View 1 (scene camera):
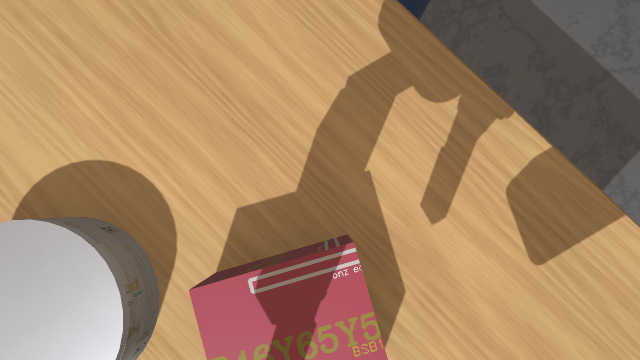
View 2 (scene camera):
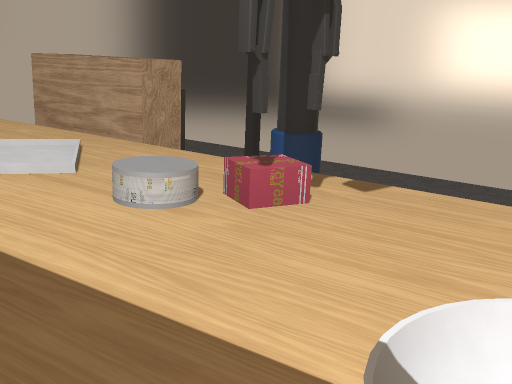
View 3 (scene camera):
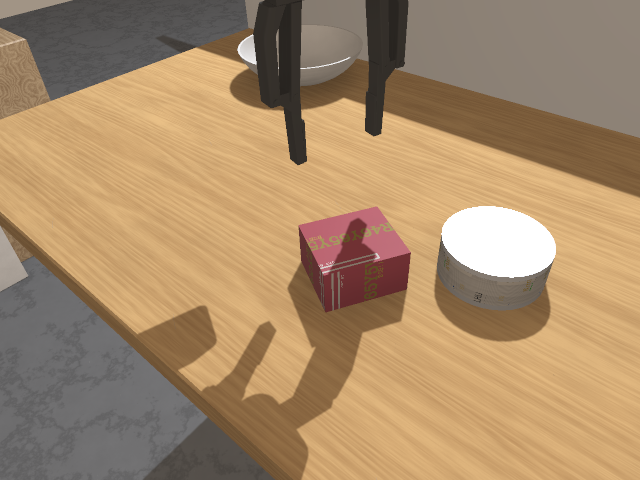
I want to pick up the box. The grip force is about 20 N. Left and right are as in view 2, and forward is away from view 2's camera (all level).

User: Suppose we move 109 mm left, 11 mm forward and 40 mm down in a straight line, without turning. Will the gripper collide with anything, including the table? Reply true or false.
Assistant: false
